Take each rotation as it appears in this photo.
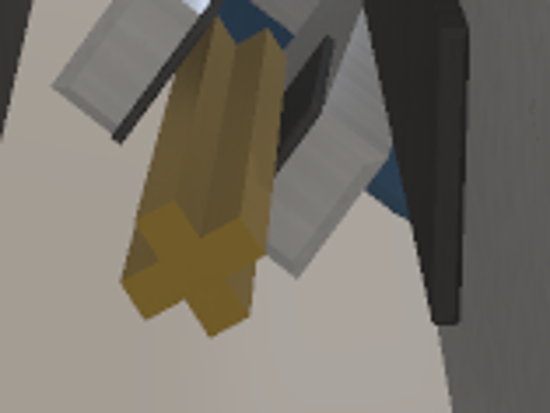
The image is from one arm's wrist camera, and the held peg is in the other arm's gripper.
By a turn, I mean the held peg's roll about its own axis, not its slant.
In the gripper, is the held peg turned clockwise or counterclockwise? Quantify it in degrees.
Clockwise, 23 degrees
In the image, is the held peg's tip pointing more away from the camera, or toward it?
Toward
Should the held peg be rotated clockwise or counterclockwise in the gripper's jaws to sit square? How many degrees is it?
Counterclockwise, 23 degrees
